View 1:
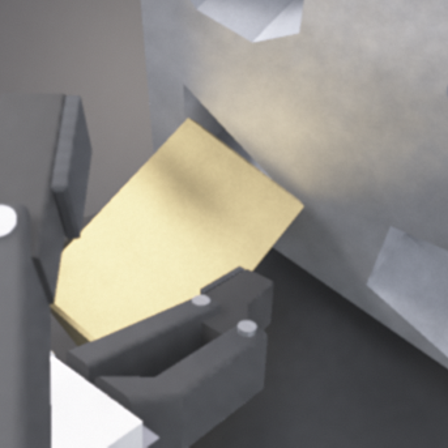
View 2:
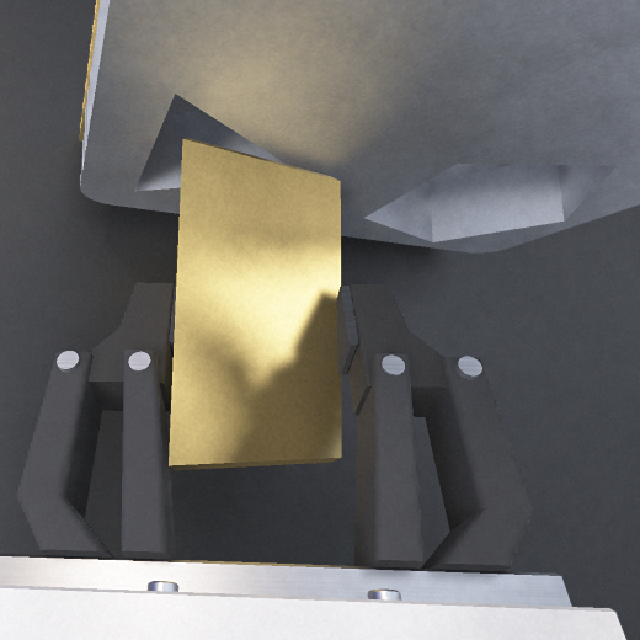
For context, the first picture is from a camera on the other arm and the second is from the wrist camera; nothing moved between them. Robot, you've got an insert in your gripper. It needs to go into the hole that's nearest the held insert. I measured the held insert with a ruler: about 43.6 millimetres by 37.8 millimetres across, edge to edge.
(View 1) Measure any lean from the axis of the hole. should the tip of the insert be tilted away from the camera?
yes
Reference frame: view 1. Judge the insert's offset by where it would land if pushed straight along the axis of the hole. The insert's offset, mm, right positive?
9.9 mm
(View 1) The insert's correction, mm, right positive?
-9.9 mm
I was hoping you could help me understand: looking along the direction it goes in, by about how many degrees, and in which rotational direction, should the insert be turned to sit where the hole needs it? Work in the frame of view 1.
20° clockwise
